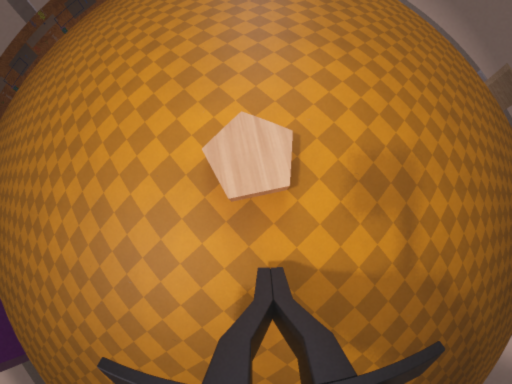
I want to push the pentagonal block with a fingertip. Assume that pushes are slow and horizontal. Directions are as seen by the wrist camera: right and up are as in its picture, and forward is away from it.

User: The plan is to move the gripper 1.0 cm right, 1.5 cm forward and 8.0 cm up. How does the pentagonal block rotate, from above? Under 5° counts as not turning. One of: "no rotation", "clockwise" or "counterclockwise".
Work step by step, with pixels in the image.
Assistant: The push goes from (270, 278) to (285, 149).
In the image, it goes mostly up.
The center of mass is at (250, 156).
The push's line passes right of the center of mass.
Pushing up, right of the center of mass, turns it counterclockwise.
Answer: counterclockwise
